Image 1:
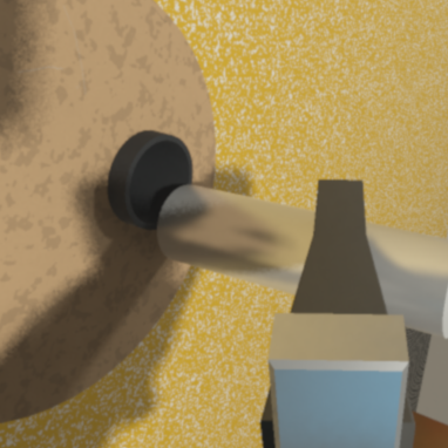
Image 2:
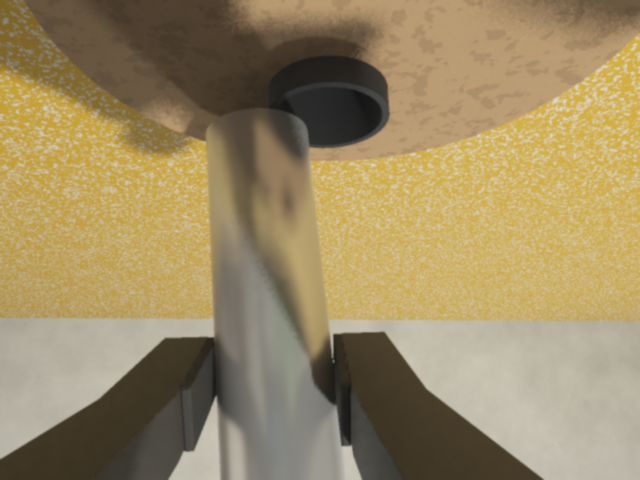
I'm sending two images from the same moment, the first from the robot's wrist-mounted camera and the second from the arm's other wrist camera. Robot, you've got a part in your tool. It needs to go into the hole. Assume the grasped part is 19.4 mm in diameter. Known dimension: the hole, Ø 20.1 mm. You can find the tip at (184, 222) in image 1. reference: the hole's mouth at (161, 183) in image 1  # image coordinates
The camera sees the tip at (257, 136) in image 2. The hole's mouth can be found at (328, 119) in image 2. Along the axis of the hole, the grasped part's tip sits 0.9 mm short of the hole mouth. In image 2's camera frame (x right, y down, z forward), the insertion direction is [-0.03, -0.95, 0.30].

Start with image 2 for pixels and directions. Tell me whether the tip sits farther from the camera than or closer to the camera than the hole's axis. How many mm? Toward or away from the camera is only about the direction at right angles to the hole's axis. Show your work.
Image 2: tip at (257, 136), hole at (328, 119)
Image 1: tip at (184, 222), hole at (161, 183)
Let g be the gap along the axis, d the offset away from image 2's camera, and s the offset to the right in image 2
s ≈ -13.4 mm
In image 2 it looks 2.6 mm out along the axis: 0.86 g + 0.51 d + 0.04 s = 2.6
In image 1 it looks 7.9 mm across the axis (down is positive): -0.6 d - 0.8 s = 7.9
Solving: g = 0.9 mm, d = 4.7 mm
Answer: Farther, 4.7 mm
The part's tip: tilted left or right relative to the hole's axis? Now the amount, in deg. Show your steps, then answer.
Tip at (257, 136)
50 mm back along its center line: (278, 410)
If it were straight, that would be at (254, 412)
The difference has a component of 23.8 px right
At about 6.21 px/mm, that's 23.8 / 6.21 = 3.8 mm
Its back end leans asin(3.8 / 50) = 4° that way, so its tip points left
Answer: Left, 4 deg
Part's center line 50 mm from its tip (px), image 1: (368, 268)
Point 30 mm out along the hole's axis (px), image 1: (272, 215)
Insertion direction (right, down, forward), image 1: [-0.89, -0.26, 0.37]
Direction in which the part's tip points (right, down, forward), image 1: [-0.89, -0.19, 0.42]
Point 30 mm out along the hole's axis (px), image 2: (334, 277)
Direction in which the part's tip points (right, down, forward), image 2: [-0.11, -0.95, 0.30]
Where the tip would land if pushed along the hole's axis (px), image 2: (257, 132)
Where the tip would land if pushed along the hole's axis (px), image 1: (182, 222)
